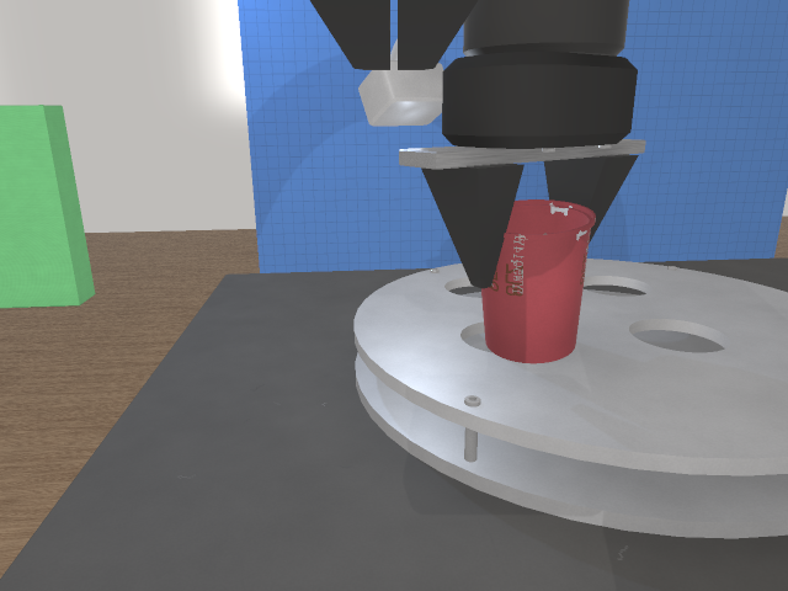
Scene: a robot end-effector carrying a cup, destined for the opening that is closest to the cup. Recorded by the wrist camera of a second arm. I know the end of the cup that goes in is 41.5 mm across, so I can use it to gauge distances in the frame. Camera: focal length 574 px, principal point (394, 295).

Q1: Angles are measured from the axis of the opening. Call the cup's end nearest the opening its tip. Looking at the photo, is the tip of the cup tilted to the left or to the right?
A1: To the right.
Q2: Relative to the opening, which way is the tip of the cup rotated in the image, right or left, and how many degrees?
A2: Right, 2 degrees
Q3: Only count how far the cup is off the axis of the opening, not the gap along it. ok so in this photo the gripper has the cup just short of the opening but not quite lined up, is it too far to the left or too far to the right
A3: too far to the right
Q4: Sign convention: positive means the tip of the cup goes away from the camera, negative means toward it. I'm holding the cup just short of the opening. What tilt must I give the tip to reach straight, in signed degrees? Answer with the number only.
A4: -7
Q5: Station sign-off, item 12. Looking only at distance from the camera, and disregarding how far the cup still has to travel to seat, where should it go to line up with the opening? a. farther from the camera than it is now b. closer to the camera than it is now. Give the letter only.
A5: a
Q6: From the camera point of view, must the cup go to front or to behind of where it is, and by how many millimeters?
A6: To behind, 10.8 mm
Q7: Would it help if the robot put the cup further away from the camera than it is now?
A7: Yes
